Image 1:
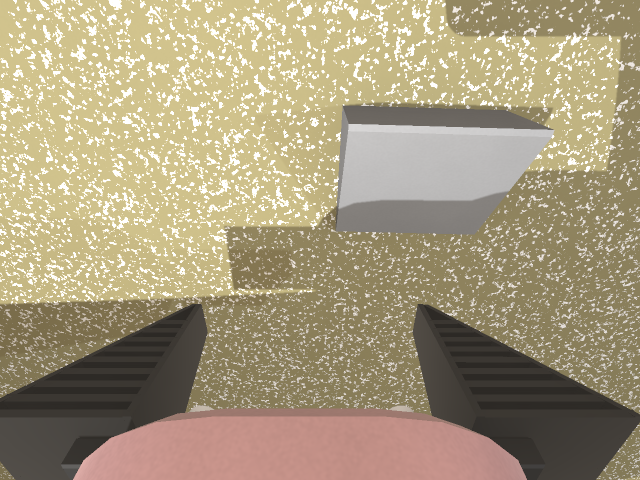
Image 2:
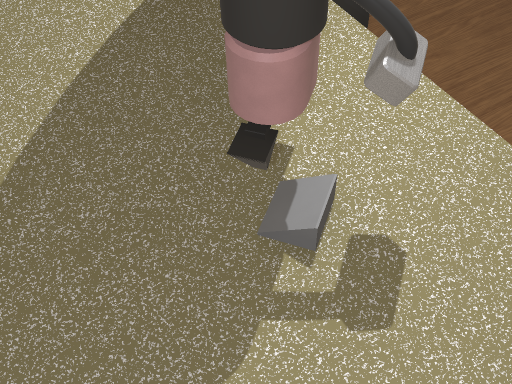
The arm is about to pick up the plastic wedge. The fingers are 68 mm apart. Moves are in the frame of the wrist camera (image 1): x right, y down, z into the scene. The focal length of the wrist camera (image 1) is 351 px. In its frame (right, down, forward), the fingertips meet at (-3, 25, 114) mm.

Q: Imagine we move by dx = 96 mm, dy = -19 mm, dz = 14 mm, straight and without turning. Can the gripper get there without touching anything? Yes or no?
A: Yes
